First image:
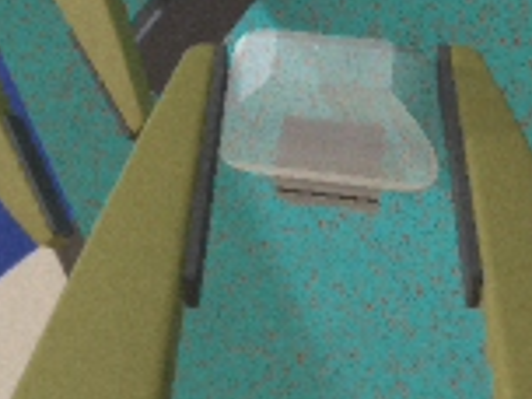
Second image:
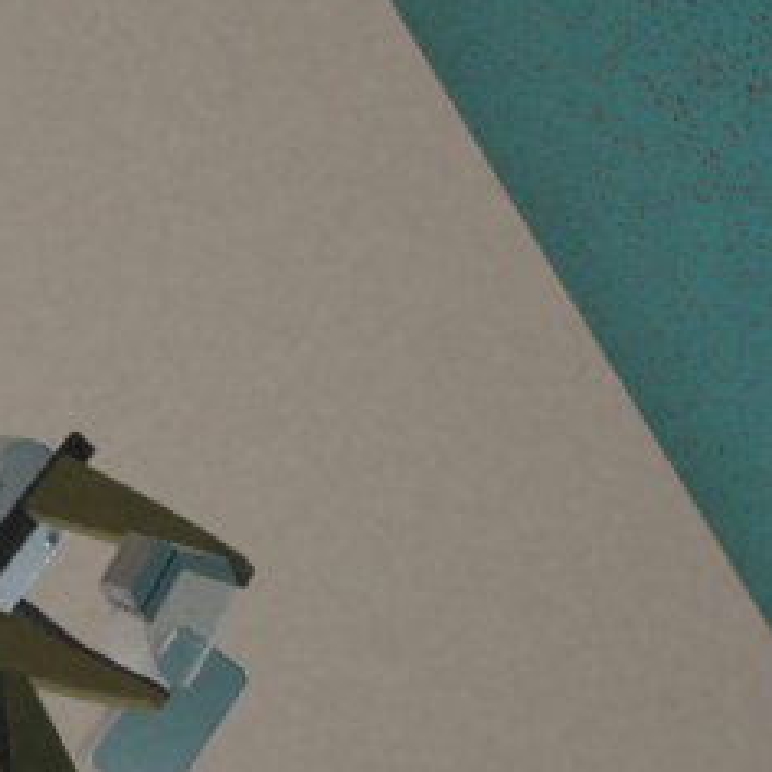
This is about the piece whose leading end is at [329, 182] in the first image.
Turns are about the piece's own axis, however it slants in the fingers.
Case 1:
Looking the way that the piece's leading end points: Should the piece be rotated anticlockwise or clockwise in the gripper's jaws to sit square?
Anticlockwise
